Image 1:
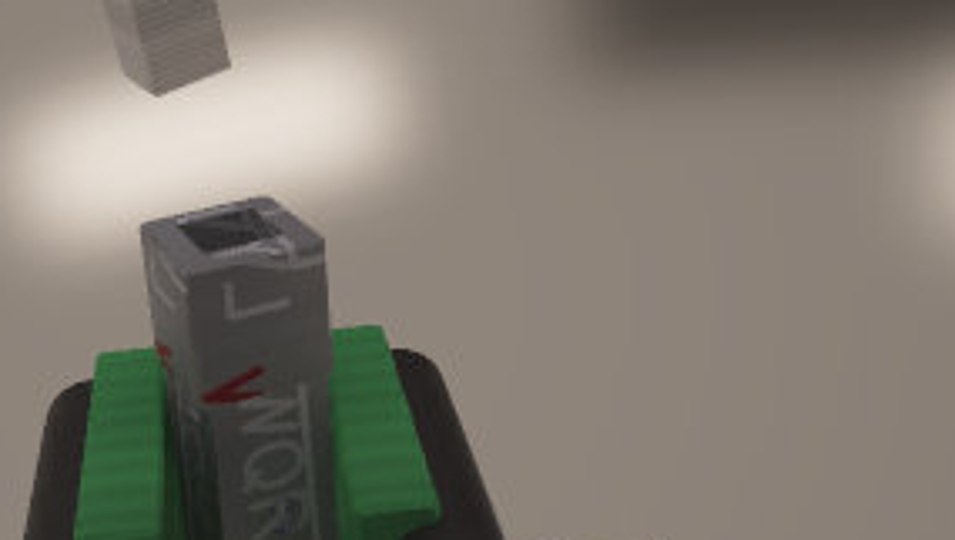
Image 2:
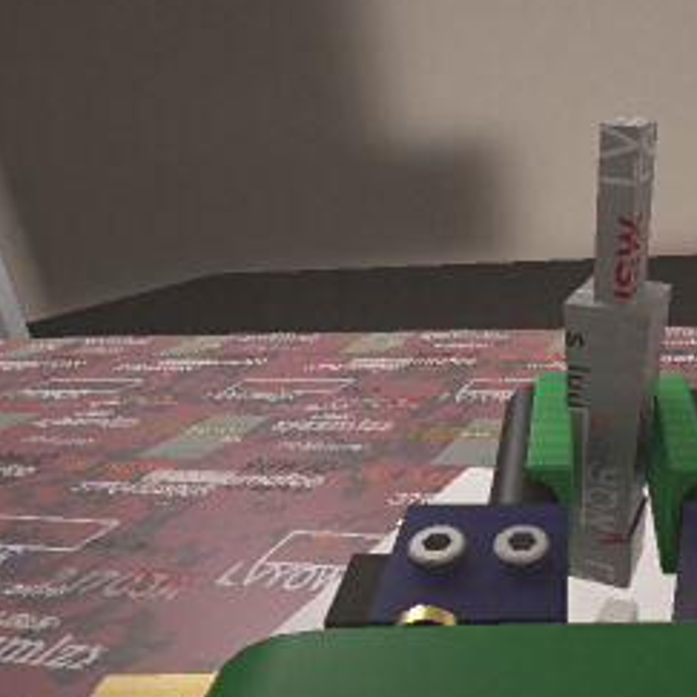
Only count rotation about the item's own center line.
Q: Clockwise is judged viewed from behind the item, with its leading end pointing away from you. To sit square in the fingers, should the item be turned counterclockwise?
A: yes
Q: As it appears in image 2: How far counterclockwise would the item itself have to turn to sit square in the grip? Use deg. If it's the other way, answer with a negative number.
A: 19
